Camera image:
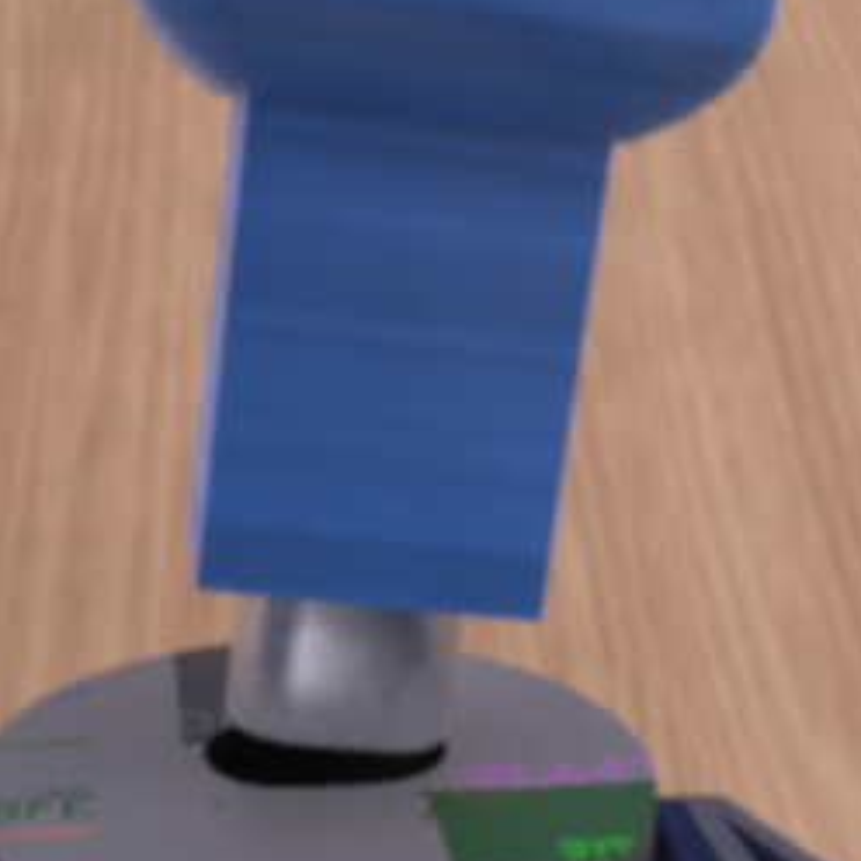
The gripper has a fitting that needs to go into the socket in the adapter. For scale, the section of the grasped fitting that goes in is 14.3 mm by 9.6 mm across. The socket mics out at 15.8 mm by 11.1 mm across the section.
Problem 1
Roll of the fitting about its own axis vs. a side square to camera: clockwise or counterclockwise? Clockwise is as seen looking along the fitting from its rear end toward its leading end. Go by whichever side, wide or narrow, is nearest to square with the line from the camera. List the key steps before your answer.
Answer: Across its leading end, its midline runs from x=231, y=717 to x=439, y=734
Square to the camera, that would run from x=231, y=713 to x=440, y=739
So it's rolled about 8° counterclockwise
Answer: counterclockwise
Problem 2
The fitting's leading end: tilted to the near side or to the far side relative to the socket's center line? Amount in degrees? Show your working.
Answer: If it were straight, the fitting would be seen about 66° from end-on
It's seen about 74° from end-on
Its rear end leans 74 - 66 = 8° to the far side, so its leading end points to the near side
Answer: 8° to the near side
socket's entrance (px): x=325, y=749
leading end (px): x=336, y=726
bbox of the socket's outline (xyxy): [204, 712, 446, 788]
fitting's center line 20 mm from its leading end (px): x=375, y=414
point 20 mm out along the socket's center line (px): x=324, y=450
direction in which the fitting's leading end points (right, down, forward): [-0.13, 0.96, 0.23]
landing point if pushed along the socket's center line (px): x=336, y=758
